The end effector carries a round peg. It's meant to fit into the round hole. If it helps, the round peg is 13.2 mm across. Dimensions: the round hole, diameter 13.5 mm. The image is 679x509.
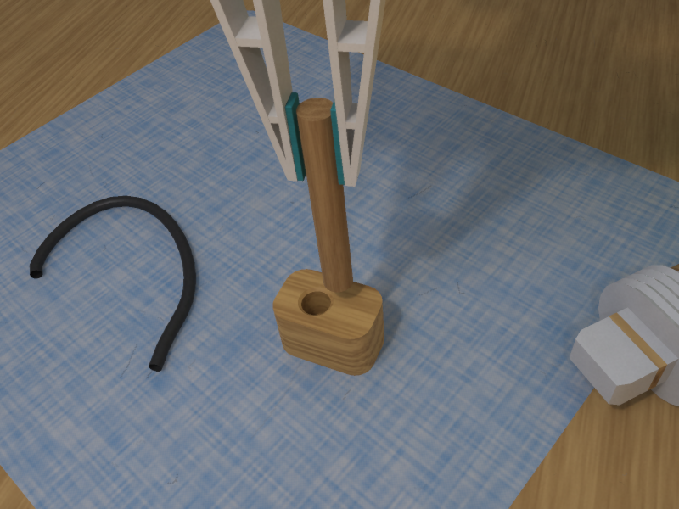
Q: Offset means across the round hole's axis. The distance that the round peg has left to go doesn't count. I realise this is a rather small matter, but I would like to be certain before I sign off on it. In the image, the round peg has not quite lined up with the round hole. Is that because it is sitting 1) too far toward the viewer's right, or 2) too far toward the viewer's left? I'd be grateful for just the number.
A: 1
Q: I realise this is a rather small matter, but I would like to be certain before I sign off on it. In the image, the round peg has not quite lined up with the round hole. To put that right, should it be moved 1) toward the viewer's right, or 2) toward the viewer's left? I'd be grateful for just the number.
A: 2
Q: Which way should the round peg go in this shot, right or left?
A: It should go left.
